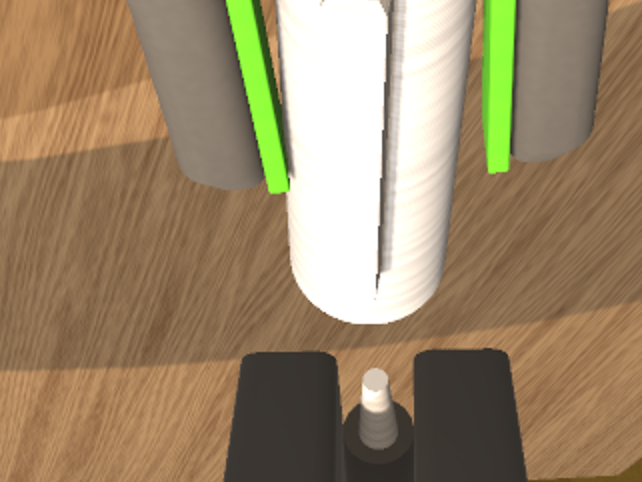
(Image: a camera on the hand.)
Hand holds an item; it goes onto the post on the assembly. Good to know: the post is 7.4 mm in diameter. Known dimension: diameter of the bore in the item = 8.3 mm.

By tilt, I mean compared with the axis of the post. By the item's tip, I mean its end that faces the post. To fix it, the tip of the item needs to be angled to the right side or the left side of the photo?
It needs to be angled to the right side.
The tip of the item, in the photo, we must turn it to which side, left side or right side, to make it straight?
right
